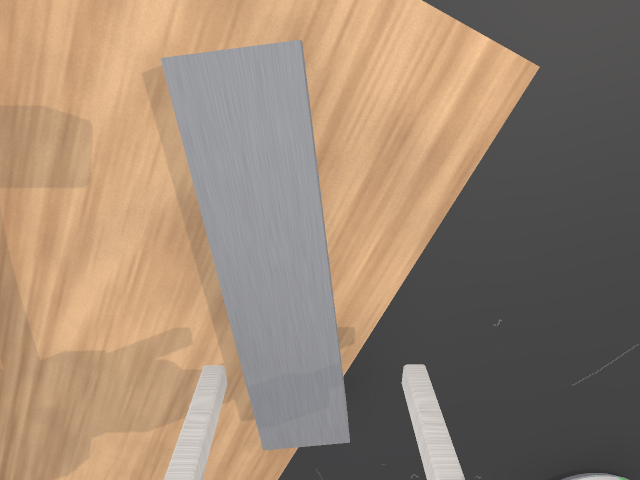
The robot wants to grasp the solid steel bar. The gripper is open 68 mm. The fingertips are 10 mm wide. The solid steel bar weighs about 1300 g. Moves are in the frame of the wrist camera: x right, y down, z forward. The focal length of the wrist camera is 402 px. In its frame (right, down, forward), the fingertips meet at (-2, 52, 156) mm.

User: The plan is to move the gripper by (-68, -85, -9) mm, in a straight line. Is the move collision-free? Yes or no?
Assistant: No

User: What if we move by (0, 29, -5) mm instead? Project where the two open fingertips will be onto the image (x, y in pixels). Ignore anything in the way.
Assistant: (223, 456) and (404, 454)

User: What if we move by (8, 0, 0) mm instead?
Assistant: (246, 374) and (421, 373)

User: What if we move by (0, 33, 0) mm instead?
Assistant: (226, 460) and (402, 458)

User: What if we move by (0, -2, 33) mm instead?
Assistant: (243, 346) and (387, 345)

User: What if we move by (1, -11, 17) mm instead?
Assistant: (237, 335) and (395, 334)

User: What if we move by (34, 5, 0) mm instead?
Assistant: (315, 386) and (490, 385)
